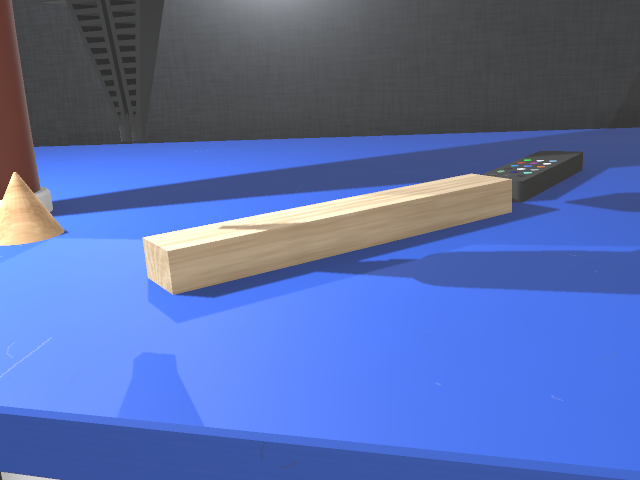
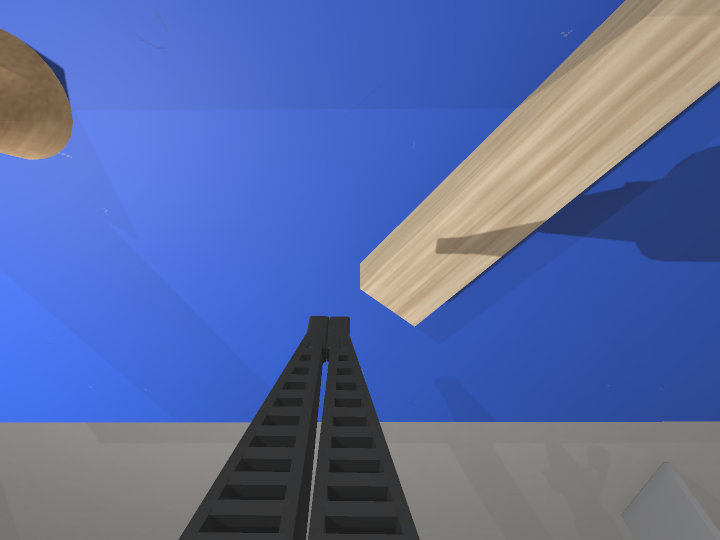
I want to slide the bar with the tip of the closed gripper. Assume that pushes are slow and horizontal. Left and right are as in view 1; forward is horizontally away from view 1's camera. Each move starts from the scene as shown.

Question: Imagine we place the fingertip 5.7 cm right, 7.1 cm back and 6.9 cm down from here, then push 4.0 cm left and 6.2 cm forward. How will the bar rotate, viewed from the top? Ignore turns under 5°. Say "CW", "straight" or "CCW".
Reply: CW

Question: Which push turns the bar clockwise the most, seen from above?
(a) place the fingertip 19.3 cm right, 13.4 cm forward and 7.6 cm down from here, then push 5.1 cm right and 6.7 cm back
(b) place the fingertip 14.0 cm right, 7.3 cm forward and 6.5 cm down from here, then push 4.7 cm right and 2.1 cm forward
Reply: (a)

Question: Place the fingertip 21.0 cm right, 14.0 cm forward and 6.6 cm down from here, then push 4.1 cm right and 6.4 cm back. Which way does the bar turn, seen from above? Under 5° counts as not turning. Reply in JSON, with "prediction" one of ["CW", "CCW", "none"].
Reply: {"prediction": "CW"}

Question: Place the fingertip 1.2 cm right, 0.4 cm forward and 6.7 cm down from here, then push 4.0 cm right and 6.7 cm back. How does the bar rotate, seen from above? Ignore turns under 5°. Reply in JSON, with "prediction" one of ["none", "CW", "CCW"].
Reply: {"prediction": "CCW"}
